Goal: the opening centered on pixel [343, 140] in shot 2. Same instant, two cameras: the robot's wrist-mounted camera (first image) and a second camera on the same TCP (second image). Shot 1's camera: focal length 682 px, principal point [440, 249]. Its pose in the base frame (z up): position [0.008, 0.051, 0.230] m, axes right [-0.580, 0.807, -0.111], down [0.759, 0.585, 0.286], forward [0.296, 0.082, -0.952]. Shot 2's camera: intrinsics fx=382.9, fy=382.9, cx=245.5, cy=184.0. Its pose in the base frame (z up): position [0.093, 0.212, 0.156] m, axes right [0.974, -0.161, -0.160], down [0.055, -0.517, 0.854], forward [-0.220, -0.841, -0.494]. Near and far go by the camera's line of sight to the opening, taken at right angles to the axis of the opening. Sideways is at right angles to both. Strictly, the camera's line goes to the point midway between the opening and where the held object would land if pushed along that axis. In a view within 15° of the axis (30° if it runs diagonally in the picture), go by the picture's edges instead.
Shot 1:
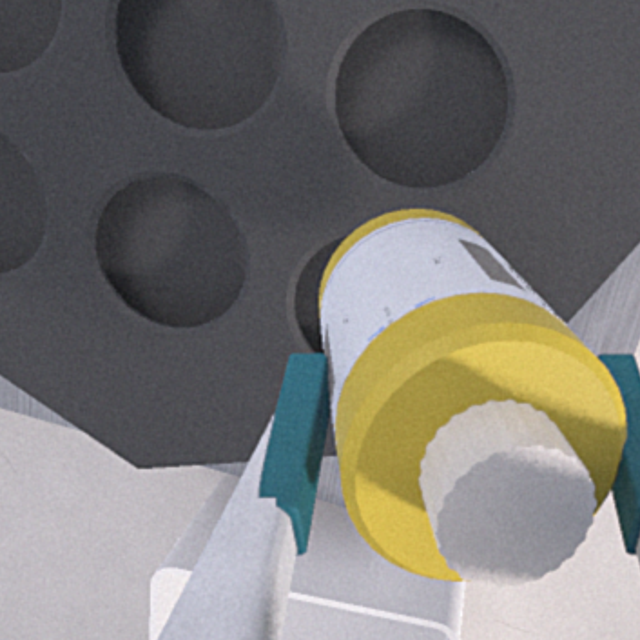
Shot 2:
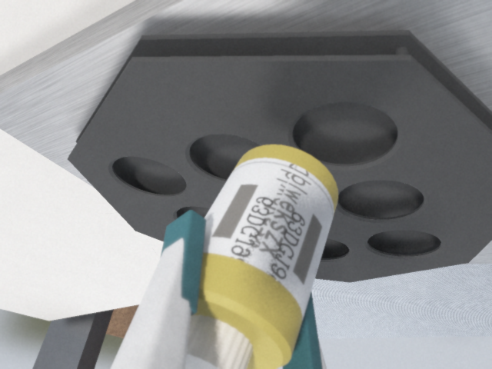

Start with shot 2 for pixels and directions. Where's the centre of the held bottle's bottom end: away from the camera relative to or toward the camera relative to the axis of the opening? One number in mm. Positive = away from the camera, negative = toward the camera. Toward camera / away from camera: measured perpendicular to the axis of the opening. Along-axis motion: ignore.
-3

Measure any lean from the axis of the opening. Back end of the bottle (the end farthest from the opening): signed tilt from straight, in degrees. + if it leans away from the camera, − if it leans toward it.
-15°

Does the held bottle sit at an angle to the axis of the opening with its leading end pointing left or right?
Right

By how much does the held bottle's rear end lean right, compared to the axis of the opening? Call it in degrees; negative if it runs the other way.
-11

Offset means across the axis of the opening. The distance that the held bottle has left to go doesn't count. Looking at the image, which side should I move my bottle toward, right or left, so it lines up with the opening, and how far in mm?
Right, 24 mm

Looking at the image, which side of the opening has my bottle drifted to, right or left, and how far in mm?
Left, 24 mm

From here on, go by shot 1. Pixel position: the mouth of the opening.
[370, 312]

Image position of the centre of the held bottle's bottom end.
[411, 296]

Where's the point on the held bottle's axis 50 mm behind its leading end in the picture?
[458, 393]

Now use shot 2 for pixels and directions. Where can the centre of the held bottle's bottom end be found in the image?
[286, 184]

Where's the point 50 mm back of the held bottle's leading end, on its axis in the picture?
[245, 276]

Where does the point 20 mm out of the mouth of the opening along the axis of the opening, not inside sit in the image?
[341, 175]

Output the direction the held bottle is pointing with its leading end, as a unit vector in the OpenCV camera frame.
[0.36, -0.66, 0.66]

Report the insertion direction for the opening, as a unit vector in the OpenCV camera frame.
[0.16, -0.85, 0.49]

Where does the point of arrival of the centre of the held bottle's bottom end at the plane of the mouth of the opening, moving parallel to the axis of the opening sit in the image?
[292, 133]

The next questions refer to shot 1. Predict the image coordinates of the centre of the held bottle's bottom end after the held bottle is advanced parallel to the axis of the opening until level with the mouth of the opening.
[426, 261]
